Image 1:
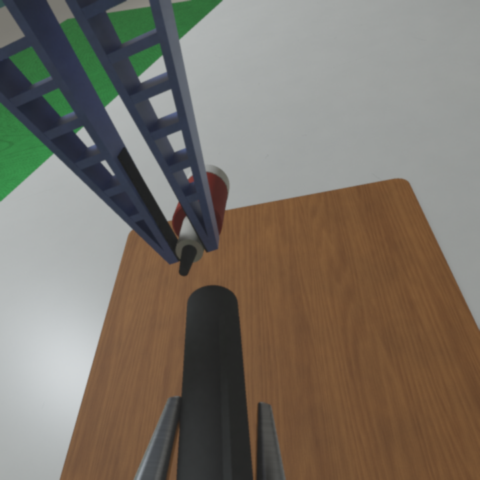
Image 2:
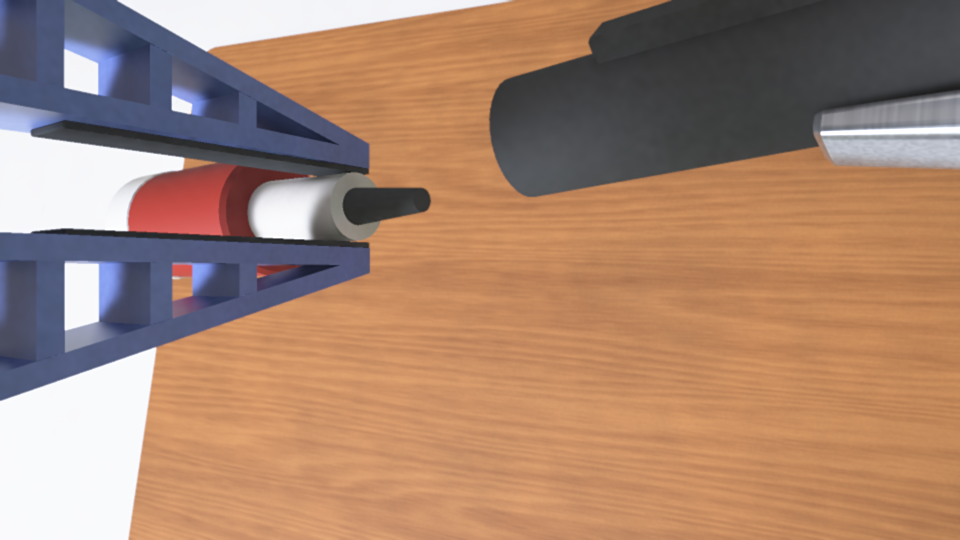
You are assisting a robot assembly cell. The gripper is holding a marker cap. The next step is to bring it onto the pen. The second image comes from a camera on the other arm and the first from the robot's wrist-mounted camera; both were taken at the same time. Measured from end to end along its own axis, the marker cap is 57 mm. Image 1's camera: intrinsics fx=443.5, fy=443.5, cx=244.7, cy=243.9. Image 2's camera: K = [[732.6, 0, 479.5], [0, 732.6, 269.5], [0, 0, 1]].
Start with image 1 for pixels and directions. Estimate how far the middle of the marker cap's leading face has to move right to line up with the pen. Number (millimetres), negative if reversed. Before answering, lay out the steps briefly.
Leading end at (212, 304), pen at (183, 272)
Gap along the axis ≈ 8.3 mm
Pushed straight on, it lands at (215, 284)
Its miss has a component of 34.2 px right
Scale that way ≈ 3.83 px/mm
Offset = 34.2 / 3.83 = 8.9 mm
Final answer: -8.9
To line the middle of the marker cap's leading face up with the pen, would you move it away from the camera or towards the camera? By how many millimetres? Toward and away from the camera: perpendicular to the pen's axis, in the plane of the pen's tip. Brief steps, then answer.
Image 1: leading end at (212, 304), pen at (183, 272)
Image 2: leading end at (521, 138), pen at (422, 199)
Let g be the gap along the axis, d the offset away from image 1's camera, and s the offset to the right in image 1
s ≈ 8.9 mm
In image 1 it looks 5.8 mm out along the axis: 0.58 g + 0.81 d - 0.05 s = 5.8
In image 2 it looks -5.4 mm across the axis (down is positive): 0.68 d - 0.73 s = -5.4
Solving: g = 8.5 mm, d = 1.6 mm
Final answer: 1.6 mm towards
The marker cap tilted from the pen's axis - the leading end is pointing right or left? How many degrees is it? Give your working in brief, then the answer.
Leading end at (212, 304)
30 mm back along its center line: (213, 407)
If it were straight, that would be at (196, 403)
The difference has a component of 18.1 px right
At about 5.24 px/mm, that's 18.1 / 5.24 = 3.5 mm
Its back end leans asin(3.5 / 30) = 7° that way, so its leading end points left
Final answer: 7 deg left
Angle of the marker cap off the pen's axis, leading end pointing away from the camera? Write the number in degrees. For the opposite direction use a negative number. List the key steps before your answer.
If it were straight, the marker cap would be seen about 39° from end-on
It's seen about 41° from end-on
Its back end leans 41 - 39 = 2° away from the camera, so its leading end points towards the camera
Final answer: -2
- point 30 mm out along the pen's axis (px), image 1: (160, 355)
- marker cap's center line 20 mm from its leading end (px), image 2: (710, 94)
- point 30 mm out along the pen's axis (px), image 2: (692, 172)
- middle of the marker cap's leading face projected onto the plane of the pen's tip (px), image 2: (462, 147)
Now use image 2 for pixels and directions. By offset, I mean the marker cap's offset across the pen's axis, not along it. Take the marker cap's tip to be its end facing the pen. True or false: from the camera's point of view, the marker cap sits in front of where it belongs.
False
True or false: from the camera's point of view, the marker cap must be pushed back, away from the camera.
False
